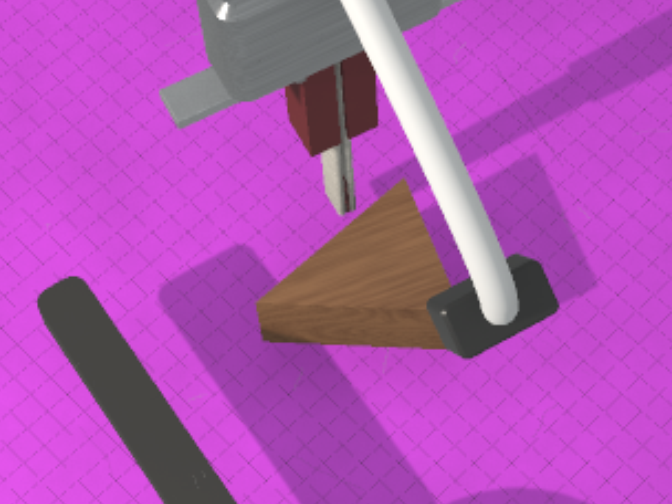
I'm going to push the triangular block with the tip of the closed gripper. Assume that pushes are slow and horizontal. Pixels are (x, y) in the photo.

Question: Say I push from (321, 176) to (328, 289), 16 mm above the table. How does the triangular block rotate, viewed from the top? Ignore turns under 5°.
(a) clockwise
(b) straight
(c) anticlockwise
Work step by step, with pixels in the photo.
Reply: In the photo, it goes mostly down.
The center of mass is at (375, 283).
The push's line passes left of the center of mass.
Pushing down, left of the center of mass, turns it counterclockwise.
Answer: c
